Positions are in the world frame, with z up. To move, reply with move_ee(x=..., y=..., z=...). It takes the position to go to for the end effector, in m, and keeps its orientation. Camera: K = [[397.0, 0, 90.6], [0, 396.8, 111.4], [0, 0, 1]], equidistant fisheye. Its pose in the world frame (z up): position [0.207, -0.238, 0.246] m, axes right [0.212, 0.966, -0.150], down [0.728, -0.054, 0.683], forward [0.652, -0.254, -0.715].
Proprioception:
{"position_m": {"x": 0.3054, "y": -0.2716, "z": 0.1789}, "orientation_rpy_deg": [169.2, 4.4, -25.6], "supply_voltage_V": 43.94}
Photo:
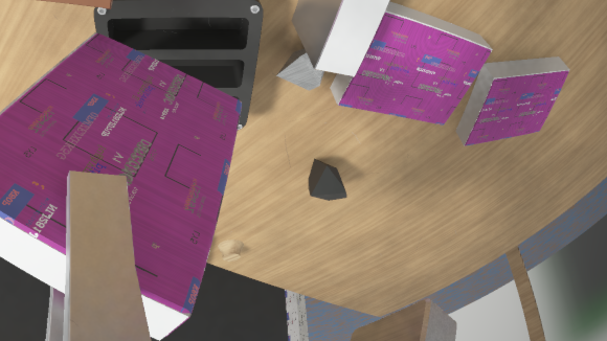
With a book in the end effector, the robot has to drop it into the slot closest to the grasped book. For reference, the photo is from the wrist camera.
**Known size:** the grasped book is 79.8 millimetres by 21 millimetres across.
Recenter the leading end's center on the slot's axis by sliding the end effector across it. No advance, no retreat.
move_ee(x=0.3042, y=-0.2625, z=0.1789)
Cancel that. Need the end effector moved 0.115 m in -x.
move_ee(x=0.1904, y=-0.2716, z=0.1789)
